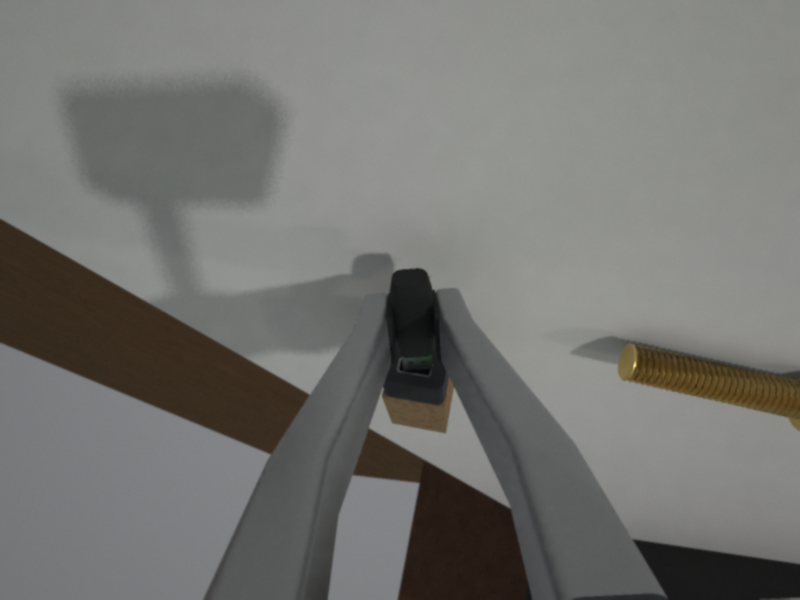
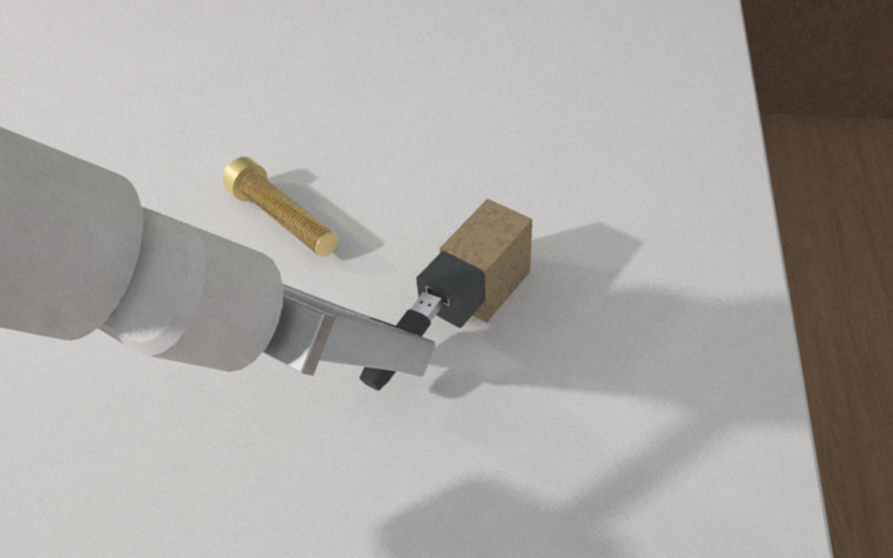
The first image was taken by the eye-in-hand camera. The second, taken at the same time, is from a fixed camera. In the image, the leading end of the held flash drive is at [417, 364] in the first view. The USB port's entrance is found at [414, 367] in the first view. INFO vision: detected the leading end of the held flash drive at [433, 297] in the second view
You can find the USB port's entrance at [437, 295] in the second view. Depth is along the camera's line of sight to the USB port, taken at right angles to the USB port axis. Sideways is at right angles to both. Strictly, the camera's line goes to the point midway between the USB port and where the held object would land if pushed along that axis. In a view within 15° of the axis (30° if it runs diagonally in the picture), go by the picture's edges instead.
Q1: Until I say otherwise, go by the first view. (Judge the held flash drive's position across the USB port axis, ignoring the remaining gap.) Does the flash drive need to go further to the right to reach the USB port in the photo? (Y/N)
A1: N
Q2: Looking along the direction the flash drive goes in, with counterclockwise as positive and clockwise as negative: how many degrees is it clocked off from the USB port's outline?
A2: 15.0°
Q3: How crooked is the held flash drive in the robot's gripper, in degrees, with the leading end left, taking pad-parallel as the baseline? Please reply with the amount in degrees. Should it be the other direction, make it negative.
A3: 0.0
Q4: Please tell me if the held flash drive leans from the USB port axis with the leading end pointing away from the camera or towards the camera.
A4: Towards
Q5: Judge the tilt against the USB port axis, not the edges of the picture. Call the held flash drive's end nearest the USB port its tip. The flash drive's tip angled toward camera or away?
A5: toward
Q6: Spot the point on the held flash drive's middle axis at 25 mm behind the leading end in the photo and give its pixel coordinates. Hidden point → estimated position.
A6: [414, 328]
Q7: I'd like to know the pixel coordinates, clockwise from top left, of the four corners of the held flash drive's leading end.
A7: [402, 361], [431, 359], [432, 368], [403, 370]
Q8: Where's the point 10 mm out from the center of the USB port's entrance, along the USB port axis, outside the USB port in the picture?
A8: [413, 357]
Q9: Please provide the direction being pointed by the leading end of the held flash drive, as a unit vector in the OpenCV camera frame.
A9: [0.07, 0.63, 0.77]
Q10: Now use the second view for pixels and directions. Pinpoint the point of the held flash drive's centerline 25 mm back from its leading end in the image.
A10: [404, 336]
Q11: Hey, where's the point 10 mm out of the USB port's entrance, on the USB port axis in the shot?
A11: [425, 309]
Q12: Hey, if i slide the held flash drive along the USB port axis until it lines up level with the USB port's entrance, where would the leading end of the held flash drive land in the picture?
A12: [435, 295]
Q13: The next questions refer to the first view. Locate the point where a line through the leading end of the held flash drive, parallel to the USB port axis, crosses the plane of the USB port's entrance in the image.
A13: [417, 366]
